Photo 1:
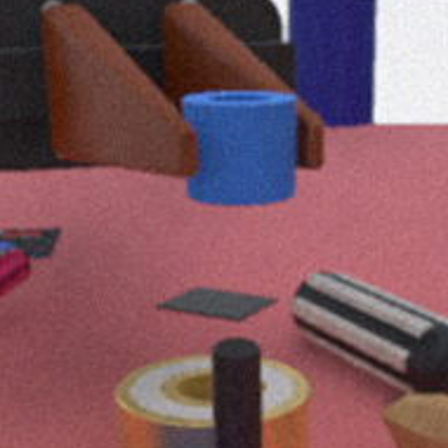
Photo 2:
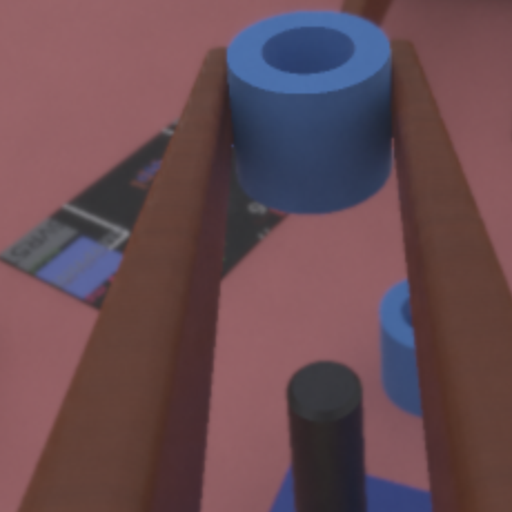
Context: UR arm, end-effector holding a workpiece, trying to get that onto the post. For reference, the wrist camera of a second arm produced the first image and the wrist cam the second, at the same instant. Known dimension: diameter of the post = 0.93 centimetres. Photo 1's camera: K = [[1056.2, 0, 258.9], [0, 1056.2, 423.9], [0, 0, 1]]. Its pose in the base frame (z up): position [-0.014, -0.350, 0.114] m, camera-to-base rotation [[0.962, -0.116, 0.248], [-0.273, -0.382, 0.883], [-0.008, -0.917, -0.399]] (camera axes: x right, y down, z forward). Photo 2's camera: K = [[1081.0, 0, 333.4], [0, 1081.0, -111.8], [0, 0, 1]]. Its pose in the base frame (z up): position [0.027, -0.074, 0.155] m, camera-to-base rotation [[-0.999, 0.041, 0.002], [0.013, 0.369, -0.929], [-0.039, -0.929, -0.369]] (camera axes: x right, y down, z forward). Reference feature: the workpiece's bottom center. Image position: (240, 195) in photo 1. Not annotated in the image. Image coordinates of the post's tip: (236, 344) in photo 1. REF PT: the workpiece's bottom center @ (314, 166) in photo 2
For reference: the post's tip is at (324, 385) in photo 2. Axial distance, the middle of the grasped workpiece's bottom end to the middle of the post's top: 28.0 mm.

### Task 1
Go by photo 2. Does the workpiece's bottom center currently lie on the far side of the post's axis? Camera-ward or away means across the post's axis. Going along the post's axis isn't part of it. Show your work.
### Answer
Photo 2: bottom at (314, 166), post at (324, 385)
Photo 1: bottom at (240, 195), post at (236, 344)
Let g be the gap along the axis, d the offset away from photo 2's camera, and s the offset to the right in photo 2
s ≈ 0.3 mm
In photo 2 it looks 23.2 mm out along the axis: 0.69 g + 0.72 d = 23.2
In photo 1 it looks 24.8 mm out along the axis: 0.94 g - 0.31 d - 0.09 s = 24.8
Solving: g = 28.1 mm, d = 5.3 mm
Final answer: yes
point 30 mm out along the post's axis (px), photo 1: (233, 177)
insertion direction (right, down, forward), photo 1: [0.01, 0.92, 0.40]
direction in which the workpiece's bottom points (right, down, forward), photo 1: [0.01, 0.92, 0.40]
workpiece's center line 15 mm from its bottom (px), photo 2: (308, 53)
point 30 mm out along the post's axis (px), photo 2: (312, 180)
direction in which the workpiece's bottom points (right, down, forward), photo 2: [0.04, 0.93, 0.37]
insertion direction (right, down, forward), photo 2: [0.04, 0.93, 0.37]
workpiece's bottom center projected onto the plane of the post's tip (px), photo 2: (324, 351)
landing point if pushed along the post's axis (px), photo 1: (243, 353)
